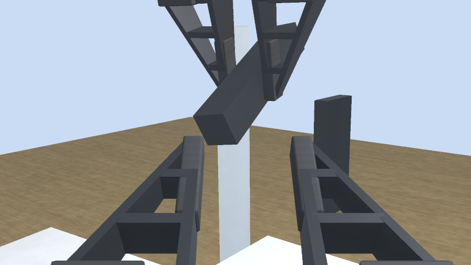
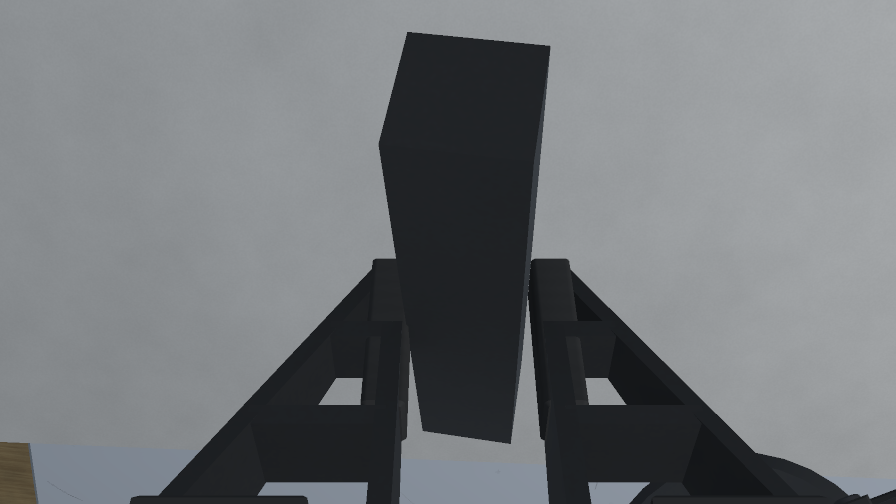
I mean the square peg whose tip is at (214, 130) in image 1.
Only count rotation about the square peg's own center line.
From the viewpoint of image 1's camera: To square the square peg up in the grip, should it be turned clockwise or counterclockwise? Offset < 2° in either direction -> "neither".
clockwise
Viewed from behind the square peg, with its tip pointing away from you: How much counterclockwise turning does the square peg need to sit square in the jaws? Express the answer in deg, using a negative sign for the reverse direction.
9
